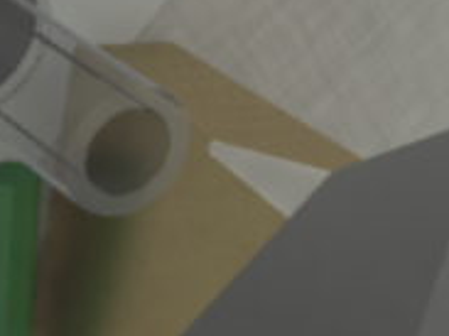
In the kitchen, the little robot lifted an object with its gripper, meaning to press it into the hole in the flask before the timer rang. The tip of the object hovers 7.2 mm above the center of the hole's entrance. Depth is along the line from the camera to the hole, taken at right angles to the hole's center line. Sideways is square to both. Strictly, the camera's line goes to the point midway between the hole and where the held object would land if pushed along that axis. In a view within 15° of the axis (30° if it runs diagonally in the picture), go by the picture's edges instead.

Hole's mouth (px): [128, 152]
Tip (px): [214, 147]
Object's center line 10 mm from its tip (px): [254, 168]
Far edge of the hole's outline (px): [158, 172]
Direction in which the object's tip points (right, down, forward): [-0.58, -0.16, 0.80]
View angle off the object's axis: 26 deg
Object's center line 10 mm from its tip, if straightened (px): [272, 186]
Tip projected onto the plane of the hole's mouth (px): [175, 121]

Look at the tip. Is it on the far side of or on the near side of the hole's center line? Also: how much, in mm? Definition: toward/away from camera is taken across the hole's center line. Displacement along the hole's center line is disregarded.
3 mm to the far side

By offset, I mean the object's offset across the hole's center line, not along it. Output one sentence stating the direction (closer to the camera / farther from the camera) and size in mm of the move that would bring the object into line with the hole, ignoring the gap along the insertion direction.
Move it 3 mm closer to the camera.

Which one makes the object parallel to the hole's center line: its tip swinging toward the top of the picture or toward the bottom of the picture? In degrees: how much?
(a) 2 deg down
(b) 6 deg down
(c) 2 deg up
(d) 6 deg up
c

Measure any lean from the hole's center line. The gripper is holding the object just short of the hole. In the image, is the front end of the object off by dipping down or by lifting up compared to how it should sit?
down

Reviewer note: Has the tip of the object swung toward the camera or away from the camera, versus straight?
The tip has swung 17° away from the camera.

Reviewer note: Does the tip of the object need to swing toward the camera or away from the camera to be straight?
The tip needs to swing 17° toward the camera.
